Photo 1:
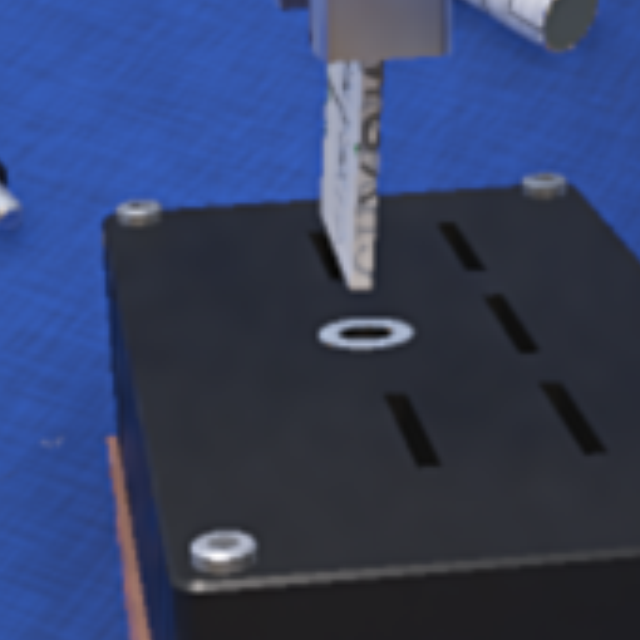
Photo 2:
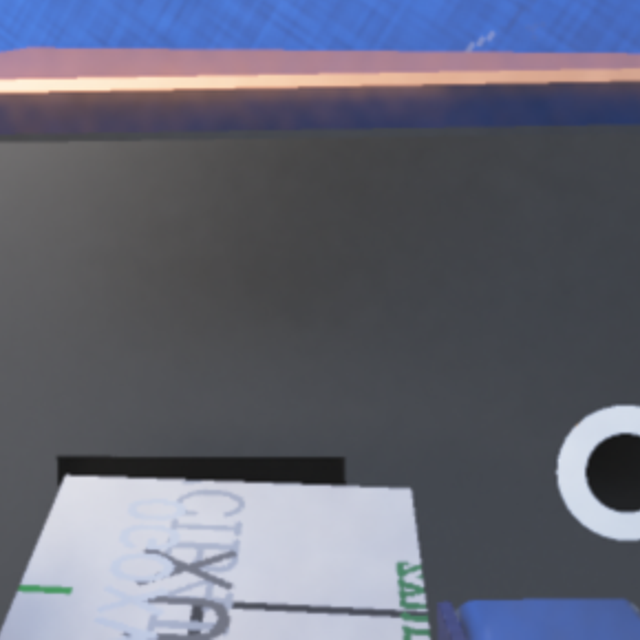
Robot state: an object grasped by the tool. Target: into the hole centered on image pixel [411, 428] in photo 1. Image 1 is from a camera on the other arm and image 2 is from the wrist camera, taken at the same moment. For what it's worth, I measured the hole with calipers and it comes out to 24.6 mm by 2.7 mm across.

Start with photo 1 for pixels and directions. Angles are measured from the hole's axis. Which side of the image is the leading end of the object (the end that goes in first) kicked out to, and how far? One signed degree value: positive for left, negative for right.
5°

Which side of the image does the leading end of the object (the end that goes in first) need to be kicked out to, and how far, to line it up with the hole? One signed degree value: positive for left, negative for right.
-5°

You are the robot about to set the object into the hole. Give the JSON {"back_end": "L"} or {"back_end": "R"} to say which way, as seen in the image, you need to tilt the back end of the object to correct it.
{"back_end": "L"}

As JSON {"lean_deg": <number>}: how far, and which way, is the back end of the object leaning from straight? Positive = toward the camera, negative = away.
{"lean_deg": 4}

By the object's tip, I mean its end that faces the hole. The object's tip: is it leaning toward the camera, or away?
away

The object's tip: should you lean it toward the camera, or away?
toward

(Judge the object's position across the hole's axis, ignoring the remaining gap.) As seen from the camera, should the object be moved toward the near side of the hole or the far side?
near

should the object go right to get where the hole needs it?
yes
